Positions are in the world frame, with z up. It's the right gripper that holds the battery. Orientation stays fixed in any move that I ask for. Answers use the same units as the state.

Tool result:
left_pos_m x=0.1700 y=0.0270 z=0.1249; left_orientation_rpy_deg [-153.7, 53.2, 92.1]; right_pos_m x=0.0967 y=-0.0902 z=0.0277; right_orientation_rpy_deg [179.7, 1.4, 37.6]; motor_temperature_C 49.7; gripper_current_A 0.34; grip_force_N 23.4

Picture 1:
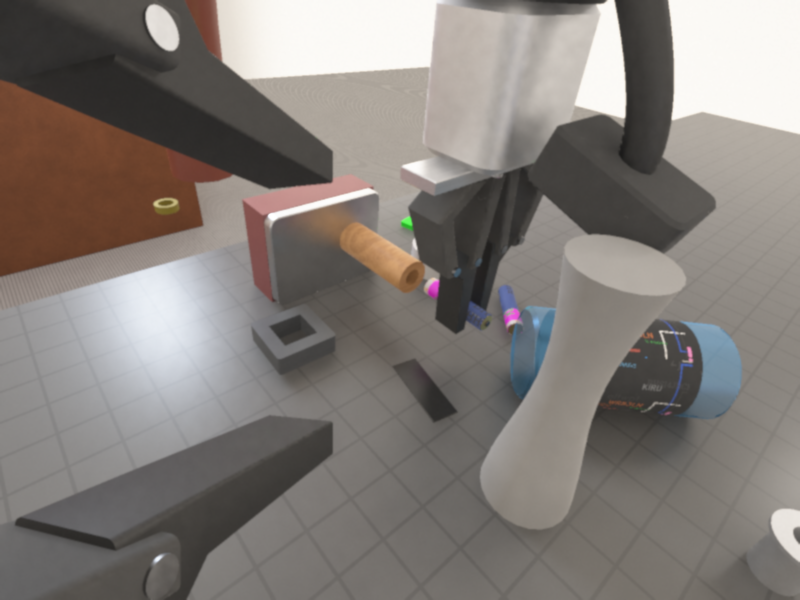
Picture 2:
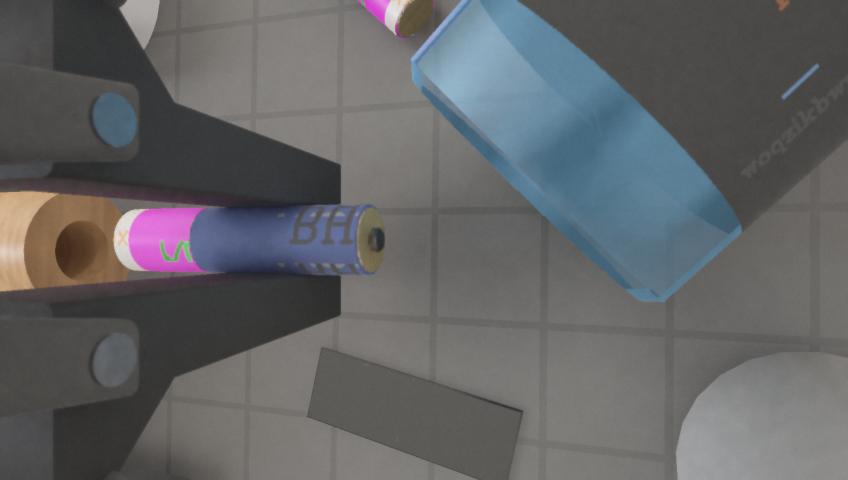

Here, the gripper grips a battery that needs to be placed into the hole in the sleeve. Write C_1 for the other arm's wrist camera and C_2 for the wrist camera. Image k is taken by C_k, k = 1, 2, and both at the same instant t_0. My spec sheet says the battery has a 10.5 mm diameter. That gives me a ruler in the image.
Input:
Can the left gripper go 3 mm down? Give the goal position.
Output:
x=0.1700 y=0.0270 z=0.1219
